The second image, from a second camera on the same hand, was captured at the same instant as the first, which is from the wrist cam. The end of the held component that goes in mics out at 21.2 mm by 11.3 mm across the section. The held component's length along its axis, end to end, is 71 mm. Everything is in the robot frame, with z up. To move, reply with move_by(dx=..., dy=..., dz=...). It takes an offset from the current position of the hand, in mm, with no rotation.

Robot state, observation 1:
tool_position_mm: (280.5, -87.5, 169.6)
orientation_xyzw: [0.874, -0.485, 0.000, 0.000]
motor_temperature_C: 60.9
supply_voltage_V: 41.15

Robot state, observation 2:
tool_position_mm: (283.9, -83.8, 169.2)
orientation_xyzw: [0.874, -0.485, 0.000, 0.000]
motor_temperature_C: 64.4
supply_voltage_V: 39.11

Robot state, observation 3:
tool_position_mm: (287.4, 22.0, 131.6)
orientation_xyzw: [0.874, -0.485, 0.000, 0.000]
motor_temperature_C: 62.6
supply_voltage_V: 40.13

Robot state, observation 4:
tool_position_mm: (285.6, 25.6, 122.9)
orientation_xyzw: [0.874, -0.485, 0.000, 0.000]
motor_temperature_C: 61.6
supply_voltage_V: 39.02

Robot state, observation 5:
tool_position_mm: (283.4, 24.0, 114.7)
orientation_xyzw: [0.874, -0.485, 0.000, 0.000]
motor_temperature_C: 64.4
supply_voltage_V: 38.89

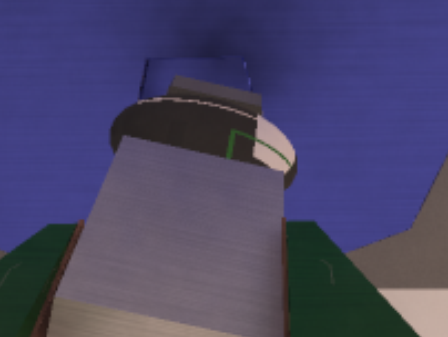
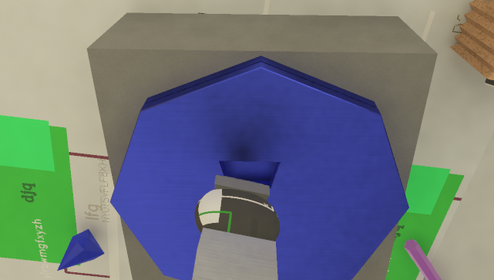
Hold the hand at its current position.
move_by(dx=0.0, dy=0.0, dz=0.0)

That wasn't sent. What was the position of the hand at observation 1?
(280.5, -87.5, 169.6)

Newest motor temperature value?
64.4 C
